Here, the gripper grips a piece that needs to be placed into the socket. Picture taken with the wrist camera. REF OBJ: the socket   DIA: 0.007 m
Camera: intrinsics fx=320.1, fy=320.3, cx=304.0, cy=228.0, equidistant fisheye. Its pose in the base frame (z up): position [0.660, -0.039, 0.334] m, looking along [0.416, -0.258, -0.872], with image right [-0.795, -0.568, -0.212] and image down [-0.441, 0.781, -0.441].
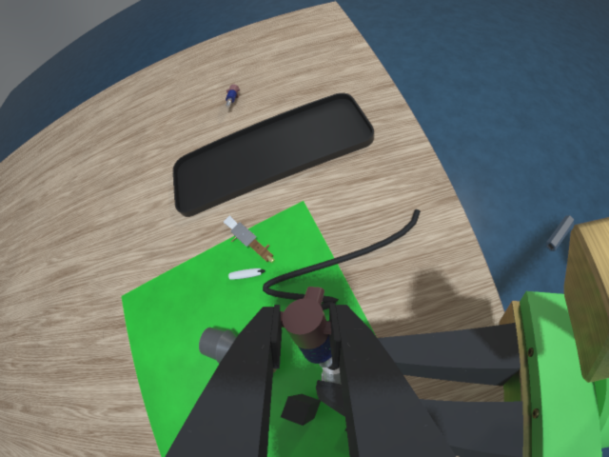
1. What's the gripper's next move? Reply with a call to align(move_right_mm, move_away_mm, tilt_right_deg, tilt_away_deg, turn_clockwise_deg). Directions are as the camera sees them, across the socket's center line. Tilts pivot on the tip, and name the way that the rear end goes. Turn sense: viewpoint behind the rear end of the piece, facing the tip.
align(3.5, 1.7, 7, 2, 0)
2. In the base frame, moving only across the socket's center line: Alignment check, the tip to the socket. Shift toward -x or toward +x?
-x
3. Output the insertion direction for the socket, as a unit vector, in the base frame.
[-0.16, 0.35, -0.92]
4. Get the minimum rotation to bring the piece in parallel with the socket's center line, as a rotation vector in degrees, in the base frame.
[6, -3, -2]
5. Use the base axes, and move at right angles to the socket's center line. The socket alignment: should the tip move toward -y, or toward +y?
-y
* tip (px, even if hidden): (325, 361)
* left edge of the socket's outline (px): (326, 364)
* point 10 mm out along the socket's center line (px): (332, 355)
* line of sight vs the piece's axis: 25°
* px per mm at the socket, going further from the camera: 1.8
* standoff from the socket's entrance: 7 mm
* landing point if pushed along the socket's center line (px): (326, 367)
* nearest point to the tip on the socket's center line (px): (332, 357)
